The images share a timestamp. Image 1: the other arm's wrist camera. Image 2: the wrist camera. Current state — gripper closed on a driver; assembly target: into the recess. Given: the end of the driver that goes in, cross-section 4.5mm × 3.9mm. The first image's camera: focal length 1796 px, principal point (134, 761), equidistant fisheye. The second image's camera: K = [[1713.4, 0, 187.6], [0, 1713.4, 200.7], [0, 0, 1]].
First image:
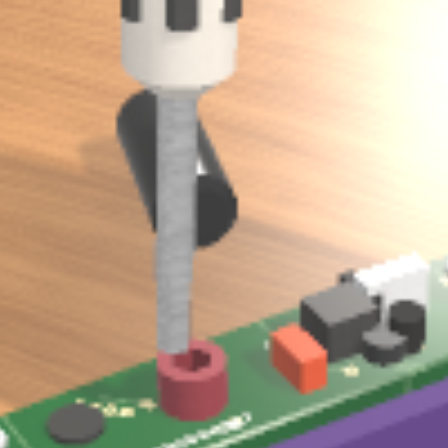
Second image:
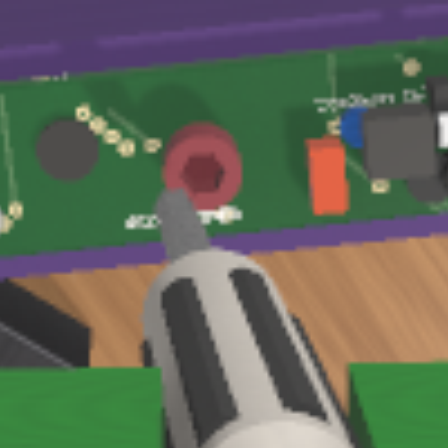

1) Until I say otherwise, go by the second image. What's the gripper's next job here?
Swing the driver's back end 4° left, pivoting on its tip. Roll it 5° counterclockwise, as seen from its back end. Move the driver 0.0036 m right and 0.0021 m closer to the camera. Then guide it straight in.
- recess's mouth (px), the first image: (191, 360)
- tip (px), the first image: (172, 346)
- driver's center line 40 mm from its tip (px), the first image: (178, 51)
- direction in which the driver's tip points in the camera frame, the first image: [-0.01, 0.68, 0.74]
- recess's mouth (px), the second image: (202, 173)
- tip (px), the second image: (173, 205)
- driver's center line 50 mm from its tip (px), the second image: (227, 361)
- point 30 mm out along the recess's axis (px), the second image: (212, 252)
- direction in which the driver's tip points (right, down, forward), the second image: [-0.10, -0.26, 0.96]
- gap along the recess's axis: 0.0049 m
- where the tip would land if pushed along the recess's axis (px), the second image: (173, 194)
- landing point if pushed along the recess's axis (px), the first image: (174, 377)
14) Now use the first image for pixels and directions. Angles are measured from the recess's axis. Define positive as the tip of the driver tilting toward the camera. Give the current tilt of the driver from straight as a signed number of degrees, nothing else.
2
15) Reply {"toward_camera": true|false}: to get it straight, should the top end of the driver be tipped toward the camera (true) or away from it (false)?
{"toward_camera": true}
